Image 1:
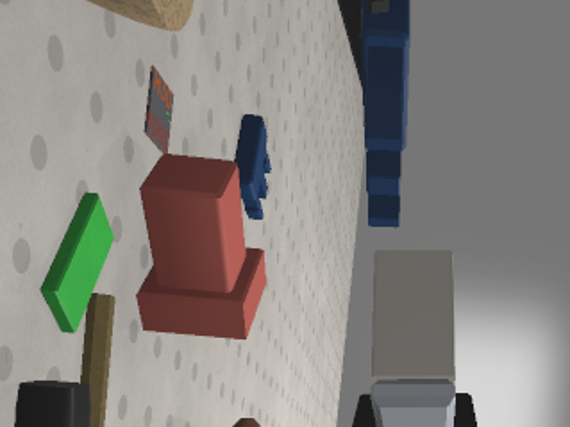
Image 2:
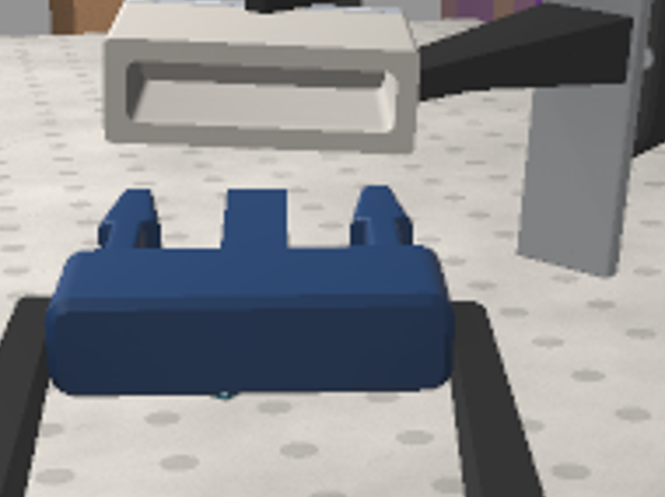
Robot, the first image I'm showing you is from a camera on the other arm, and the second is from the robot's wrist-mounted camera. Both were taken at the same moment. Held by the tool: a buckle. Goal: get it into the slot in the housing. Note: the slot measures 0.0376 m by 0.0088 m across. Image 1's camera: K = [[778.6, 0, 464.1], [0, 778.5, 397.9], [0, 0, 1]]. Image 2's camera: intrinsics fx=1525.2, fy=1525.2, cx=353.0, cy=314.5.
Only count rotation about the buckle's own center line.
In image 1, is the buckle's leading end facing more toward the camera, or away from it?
Toward
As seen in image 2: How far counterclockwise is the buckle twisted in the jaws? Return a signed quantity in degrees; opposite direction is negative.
2
